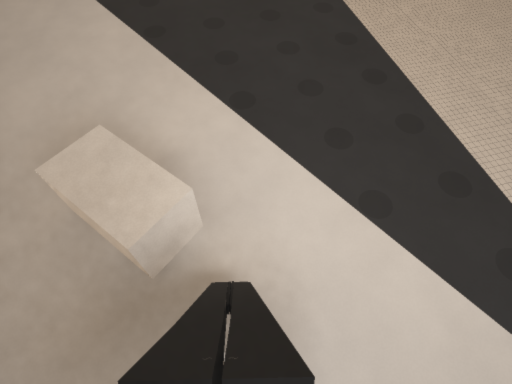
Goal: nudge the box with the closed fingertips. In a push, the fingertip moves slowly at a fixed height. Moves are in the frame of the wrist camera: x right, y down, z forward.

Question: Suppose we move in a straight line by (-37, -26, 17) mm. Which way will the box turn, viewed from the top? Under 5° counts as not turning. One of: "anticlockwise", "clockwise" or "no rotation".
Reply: no rotation

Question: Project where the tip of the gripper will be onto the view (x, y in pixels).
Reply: (164, 226)
